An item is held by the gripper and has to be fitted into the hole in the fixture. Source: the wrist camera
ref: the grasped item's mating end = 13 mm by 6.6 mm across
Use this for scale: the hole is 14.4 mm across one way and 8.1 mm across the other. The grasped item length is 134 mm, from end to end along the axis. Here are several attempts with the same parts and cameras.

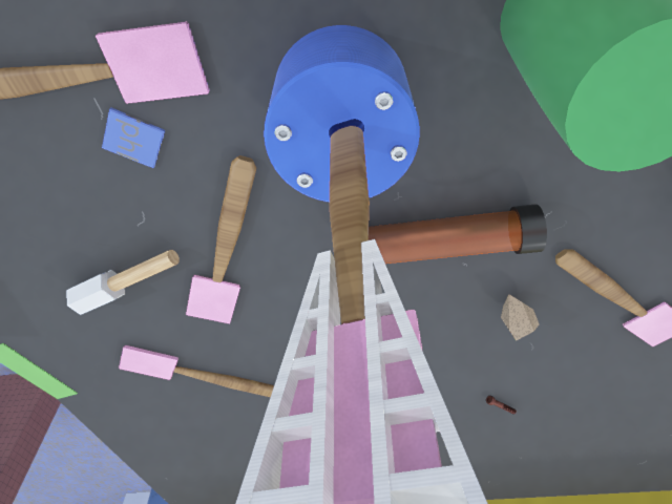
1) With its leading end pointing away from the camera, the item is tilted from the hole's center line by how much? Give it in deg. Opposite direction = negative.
0.0
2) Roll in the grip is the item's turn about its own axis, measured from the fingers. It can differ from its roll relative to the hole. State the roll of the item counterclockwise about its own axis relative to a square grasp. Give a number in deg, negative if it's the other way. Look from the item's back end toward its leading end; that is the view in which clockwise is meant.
0.0
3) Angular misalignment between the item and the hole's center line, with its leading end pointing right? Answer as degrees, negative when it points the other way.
0.0
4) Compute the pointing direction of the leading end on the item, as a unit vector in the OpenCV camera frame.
[0.00, -0.68, 0.74]
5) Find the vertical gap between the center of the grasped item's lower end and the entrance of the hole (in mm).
1.1 mm

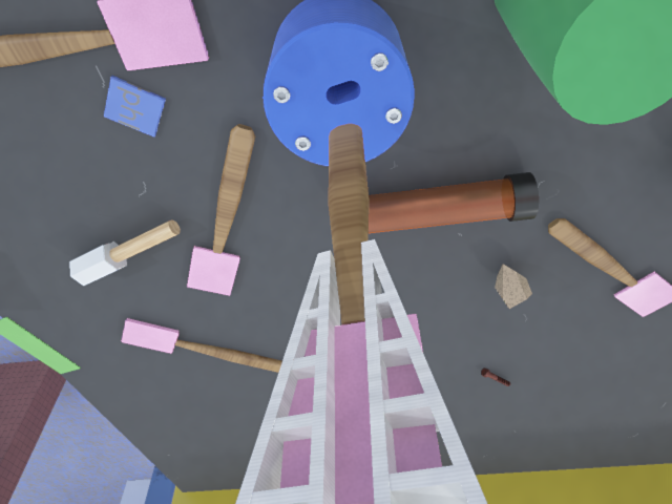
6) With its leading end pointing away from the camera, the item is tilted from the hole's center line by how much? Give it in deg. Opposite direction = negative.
0.0
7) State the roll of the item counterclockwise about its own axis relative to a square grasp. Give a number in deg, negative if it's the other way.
-4.7
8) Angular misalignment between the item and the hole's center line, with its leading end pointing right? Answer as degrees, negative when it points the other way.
0.0
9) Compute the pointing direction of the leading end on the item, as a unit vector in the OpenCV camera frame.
[-0.01, -0.69, 0.72]
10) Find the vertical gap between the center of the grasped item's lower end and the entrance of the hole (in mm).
16.3 mm

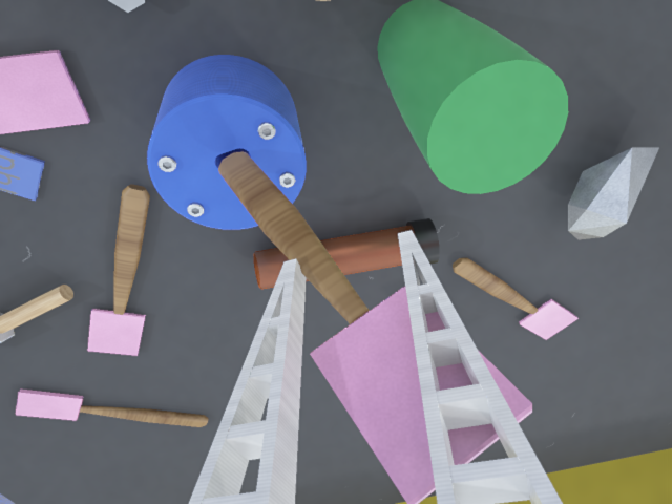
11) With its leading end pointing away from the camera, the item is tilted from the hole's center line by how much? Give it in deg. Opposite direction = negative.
6.0
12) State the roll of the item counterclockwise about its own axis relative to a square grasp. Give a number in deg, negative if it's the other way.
-1.8
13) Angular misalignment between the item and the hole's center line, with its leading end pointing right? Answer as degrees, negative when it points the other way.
-20.1
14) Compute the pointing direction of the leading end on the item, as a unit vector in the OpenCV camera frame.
[-0.49, -0.55, 0.67]
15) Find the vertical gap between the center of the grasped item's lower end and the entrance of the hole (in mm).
3.5 mm
